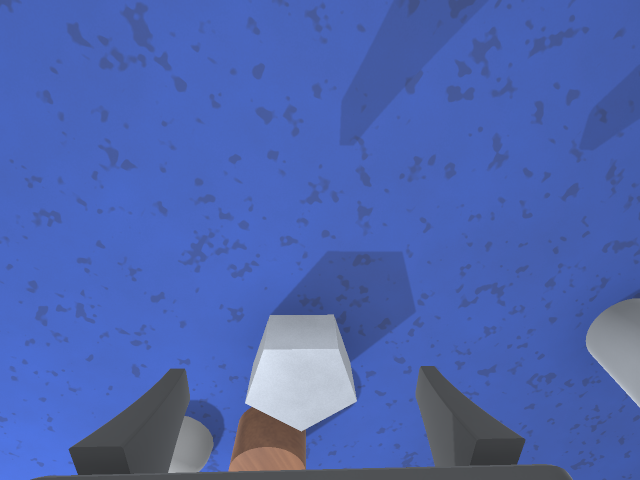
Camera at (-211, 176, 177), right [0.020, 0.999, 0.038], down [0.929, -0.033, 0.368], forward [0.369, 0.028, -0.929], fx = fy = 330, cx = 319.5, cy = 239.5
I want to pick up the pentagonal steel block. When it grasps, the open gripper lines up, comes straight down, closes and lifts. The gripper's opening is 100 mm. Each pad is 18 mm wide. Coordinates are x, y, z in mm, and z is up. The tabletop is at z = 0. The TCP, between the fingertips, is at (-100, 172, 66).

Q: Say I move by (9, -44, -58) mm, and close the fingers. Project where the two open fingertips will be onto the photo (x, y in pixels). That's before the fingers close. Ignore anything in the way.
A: (148, 324) and (315, 323)

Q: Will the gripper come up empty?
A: Yes
